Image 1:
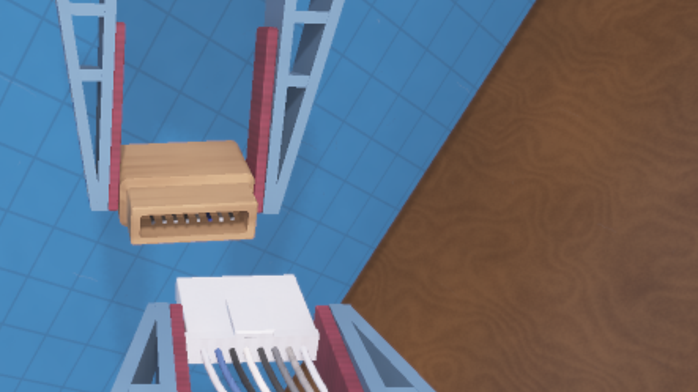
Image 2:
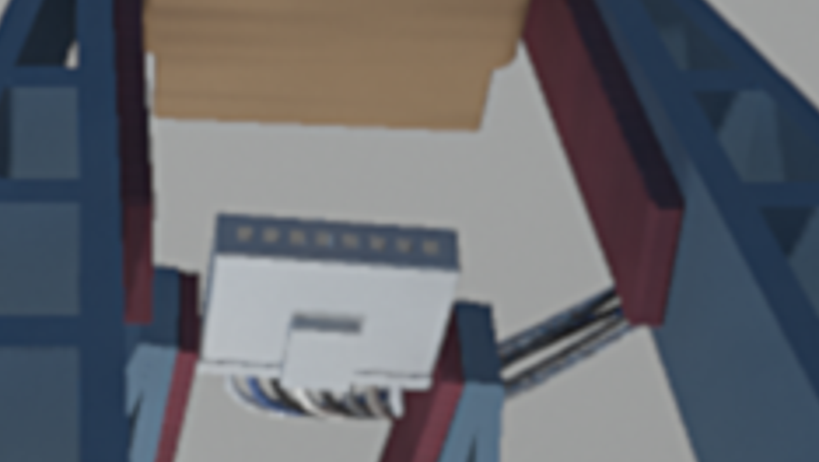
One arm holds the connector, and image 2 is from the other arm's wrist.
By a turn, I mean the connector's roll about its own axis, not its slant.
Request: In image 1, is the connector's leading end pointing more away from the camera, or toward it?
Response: away
